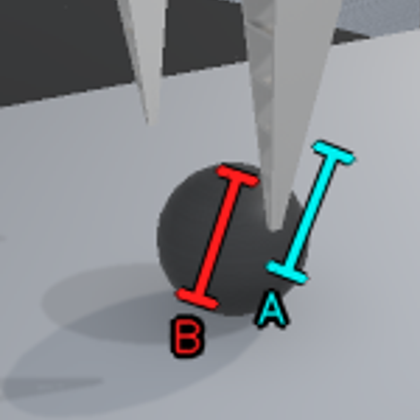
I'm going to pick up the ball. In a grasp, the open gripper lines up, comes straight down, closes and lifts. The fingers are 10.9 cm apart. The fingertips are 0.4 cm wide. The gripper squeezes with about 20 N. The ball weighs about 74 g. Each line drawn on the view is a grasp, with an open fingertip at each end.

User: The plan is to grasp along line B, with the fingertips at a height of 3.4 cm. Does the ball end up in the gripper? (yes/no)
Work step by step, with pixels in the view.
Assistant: Open fingertips: (197, 298) and (237, 176)
Way in: clear.
The fingers overlap it by 2.8 cm from their tips.
Width at the pads: 6.0 cm
Once gripped, the pads press on it about 15° from head-on.
Weight: about 74 g
Center of mass: (232, 239), 0.5 cm horizontally from the middle of where it's gripped
The pads can hold that.
Answer: yes
